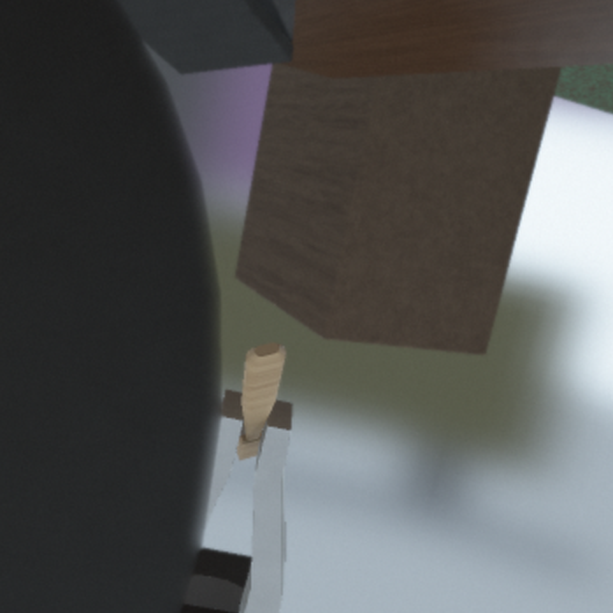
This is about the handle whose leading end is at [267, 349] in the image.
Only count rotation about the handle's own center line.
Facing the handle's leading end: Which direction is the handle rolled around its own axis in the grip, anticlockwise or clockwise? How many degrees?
27° anticlockwise

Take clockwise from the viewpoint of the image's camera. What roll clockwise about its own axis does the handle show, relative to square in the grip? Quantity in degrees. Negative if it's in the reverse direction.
-27

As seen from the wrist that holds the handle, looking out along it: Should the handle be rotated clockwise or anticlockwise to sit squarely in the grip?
Anticlockwise
